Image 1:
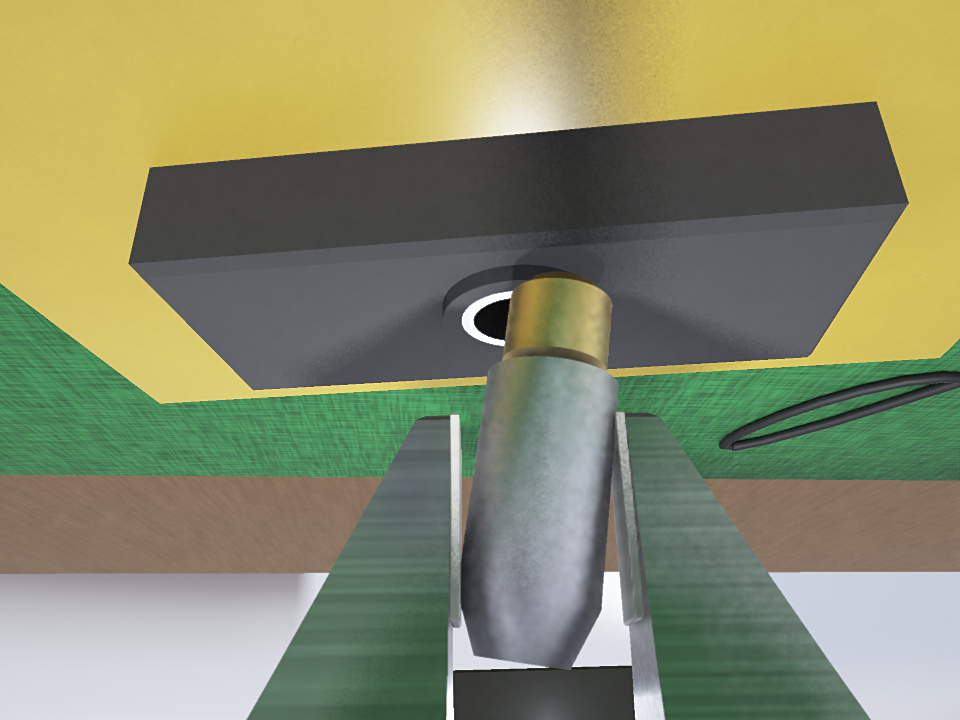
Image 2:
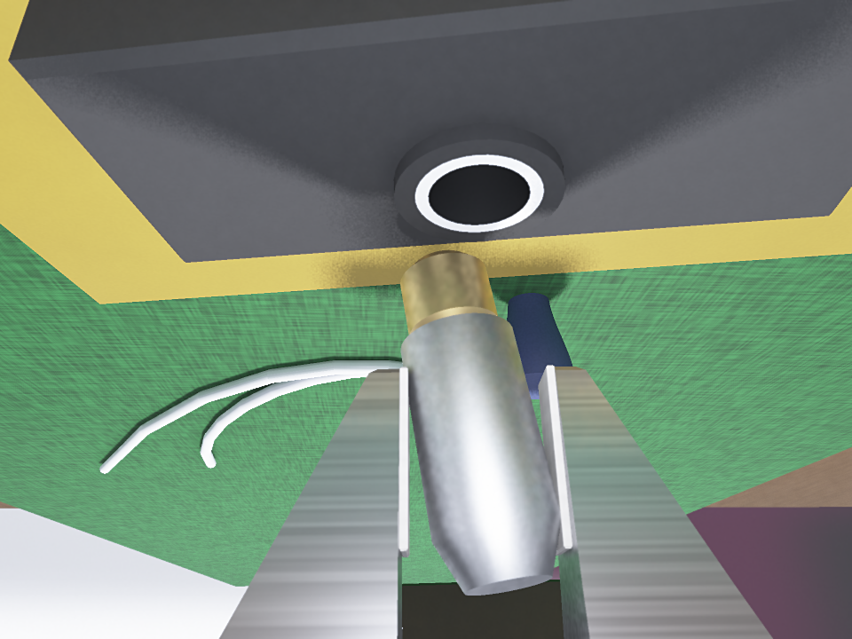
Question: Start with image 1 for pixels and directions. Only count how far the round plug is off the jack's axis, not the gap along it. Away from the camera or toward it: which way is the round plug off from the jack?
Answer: toward
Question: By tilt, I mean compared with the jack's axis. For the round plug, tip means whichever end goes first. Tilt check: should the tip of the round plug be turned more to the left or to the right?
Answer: left
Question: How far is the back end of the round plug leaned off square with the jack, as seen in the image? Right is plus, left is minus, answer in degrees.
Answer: -9.0°
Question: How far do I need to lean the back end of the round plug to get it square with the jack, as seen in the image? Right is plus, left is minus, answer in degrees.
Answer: 9.0°
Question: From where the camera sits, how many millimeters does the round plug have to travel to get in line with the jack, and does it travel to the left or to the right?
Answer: 6.7 mm, to the left
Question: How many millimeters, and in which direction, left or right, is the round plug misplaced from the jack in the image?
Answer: 6.7 mm, right
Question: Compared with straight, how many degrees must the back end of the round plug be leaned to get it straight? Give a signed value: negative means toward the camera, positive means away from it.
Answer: -3.5°
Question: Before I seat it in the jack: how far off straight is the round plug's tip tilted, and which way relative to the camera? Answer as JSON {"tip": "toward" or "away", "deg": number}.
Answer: {"tip": "toward", "deg": 3.5}
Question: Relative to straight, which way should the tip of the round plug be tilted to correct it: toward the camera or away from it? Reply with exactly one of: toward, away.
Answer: away
